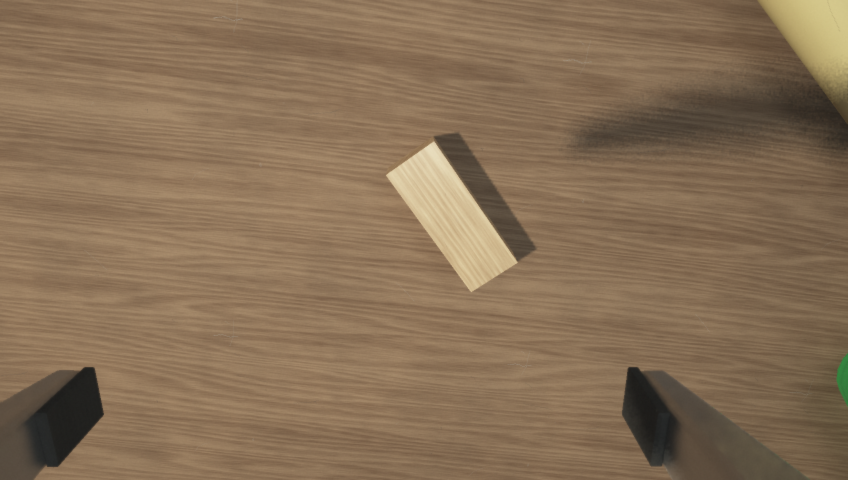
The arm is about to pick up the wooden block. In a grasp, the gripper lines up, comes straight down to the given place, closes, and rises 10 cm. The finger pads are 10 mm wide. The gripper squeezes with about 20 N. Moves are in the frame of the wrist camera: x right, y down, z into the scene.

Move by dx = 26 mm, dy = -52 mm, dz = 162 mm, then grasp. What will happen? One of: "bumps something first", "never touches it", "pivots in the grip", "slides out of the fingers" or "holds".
holds

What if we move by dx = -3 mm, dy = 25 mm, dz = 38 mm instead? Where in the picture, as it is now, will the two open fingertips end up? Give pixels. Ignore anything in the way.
[176, 452] and [554, 451]

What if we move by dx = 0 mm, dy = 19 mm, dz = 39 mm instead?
[192, 426] and [567, 426]

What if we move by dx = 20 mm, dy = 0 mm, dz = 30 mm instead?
[263, 355] and [664, 355]
